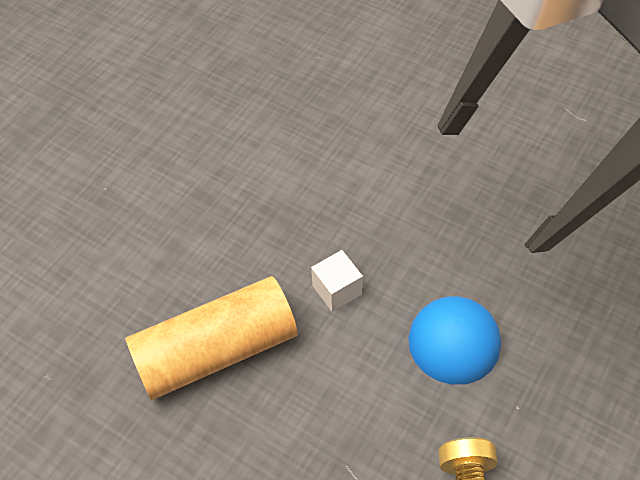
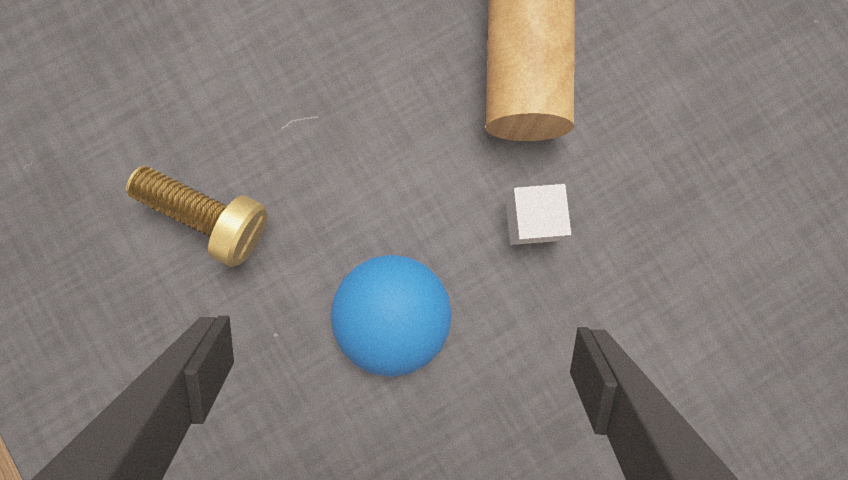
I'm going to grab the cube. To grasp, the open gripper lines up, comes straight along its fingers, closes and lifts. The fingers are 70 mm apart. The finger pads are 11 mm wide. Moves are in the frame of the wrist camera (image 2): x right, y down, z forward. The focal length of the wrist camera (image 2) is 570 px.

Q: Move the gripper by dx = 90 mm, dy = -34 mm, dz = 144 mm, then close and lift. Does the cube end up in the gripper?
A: No.

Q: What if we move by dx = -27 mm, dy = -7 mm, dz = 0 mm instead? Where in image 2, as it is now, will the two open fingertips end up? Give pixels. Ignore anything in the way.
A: [101, 303] and [444, 314]

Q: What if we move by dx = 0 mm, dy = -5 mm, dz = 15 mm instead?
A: [254, 304] and [555, 314]

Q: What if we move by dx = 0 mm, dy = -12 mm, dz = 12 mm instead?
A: [250, 276] and [559, 286]

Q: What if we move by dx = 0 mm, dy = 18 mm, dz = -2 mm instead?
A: [229, 431] and [575, 440]

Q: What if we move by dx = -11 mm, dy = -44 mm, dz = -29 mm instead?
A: [101, 86] and [552, 105]

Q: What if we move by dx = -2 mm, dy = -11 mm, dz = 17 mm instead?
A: [246, 279] and [544, 289]
